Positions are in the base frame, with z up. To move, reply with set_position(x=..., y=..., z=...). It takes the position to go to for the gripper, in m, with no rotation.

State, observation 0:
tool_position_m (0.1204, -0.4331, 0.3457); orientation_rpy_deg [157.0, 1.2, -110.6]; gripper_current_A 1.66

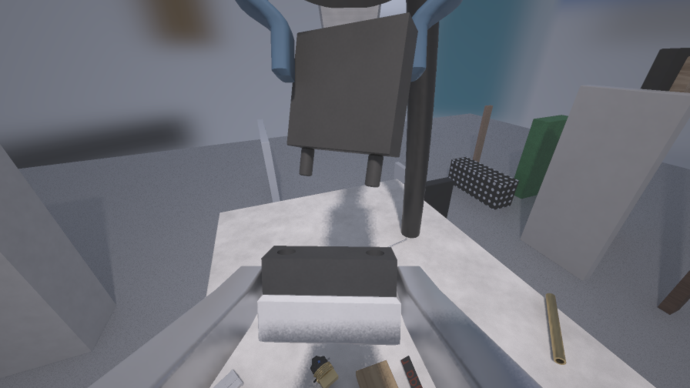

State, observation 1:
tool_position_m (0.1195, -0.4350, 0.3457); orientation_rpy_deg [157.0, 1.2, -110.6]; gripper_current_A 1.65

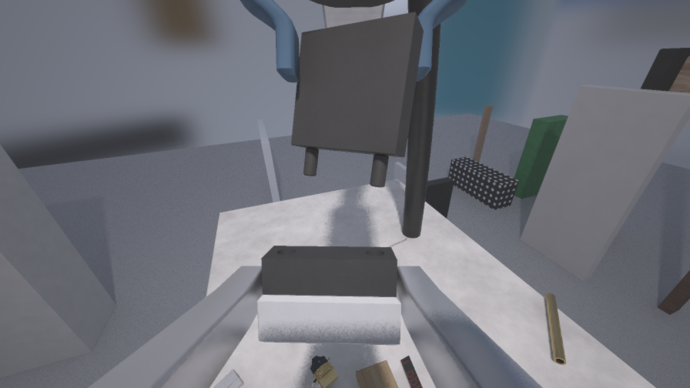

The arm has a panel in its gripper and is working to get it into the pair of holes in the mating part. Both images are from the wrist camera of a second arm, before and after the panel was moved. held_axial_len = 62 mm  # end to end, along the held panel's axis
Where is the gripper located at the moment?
(0.1195, -0.4350, 0.3457)

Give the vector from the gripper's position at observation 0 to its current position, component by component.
(-0.0009, -0.0019, 0.0000)

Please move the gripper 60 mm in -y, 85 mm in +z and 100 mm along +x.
set_position(x=0.2195, y=-0.4950, z=0.4307)

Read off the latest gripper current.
1.65 A
